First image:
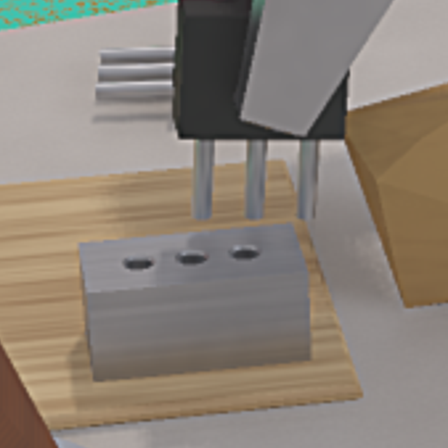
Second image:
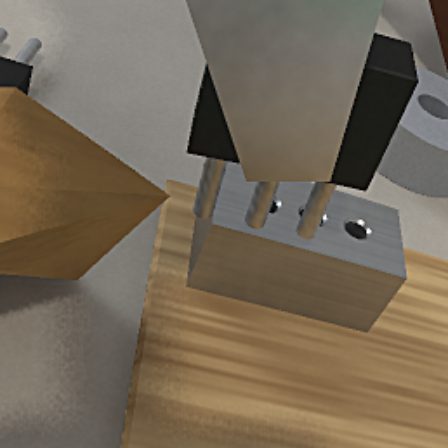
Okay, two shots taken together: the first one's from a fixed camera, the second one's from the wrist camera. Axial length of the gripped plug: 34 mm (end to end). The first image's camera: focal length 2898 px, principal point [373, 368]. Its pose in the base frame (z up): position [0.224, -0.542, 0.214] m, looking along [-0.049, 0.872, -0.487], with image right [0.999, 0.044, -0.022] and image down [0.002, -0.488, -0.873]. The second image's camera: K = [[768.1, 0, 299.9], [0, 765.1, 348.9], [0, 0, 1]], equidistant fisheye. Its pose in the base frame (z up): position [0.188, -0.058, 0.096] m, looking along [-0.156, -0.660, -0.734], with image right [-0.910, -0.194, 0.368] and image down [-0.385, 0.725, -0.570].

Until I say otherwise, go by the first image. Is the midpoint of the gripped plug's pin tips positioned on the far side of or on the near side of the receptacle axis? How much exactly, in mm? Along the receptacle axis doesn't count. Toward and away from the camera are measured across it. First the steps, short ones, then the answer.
The first image: bottom at [253, 216], receptacle at [191, 257]
The second image: bottom at [254, 221], receptacle at [312, 215]
Let g be the gap along the axis, d the offset away from the first image's camera, and s the offset to the right in the first image
s ≈ 9.6 mm
In the first image it looks 5.8 mm out along the axis: 0.89 g + 0.45 d - 0.01 s = 5.8
In the second image it looks -5.0 mm out along the axis: 0.79 g - 0.6 d - 0.15 s = -5.0
Solving: g = 2.2 mm, d = 8.8 mm
So: far side, 8.8 mm

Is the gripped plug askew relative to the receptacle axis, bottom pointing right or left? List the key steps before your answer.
Bottom at [253, 216]
10 mm back along its center line: [256, 155]
If it were straight, that would be at [250, 156]
The difference has a component of 6.3 px right
At about 6.63 px/mm, that's 6.3 / 6.63 = 1.0 mm
Its back end leans asin(1.0 / 10) = 6° that way, so its bottom points left
So: left

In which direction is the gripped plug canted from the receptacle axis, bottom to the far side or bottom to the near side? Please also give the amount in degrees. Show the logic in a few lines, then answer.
If it were straight, the gripped plug would be seen about 64° from end-on
It's seen about 67° from end-on
Its back end leans 67 - 64 = 3° to the far side, so its bottom points to the near side
So: near side, 3°
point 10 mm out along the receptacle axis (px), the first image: [188, 197]
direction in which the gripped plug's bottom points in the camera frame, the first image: [-0.07, 0.90, 0.44]
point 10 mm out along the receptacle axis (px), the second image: [337, 171]
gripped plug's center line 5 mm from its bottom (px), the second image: [262, 198]
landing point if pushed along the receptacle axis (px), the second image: [250, 230]
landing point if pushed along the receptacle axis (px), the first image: [253, 228]
